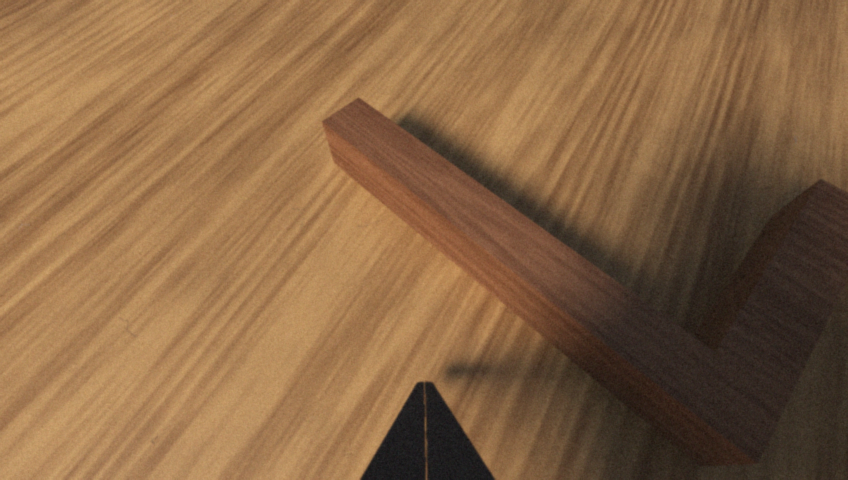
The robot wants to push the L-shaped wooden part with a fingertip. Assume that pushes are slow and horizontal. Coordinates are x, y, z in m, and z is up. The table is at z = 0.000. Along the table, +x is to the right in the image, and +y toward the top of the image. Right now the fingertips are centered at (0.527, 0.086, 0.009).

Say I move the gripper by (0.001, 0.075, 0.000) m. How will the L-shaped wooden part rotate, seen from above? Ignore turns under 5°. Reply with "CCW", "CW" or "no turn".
CW

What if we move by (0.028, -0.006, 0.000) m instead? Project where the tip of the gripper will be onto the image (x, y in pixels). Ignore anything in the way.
(525, 410)

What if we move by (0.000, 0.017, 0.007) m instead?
(424, 323)
